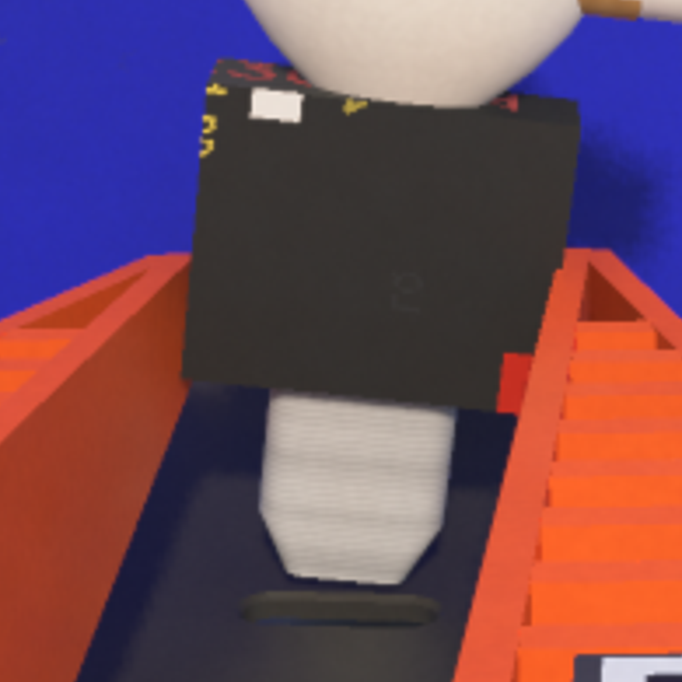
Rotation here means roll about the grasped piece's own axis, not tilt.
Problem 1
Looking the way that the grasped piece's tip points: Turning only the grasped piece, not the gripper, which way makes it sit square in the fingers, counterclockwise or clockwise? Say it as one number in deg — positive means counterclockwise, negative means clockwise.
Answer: -3.9
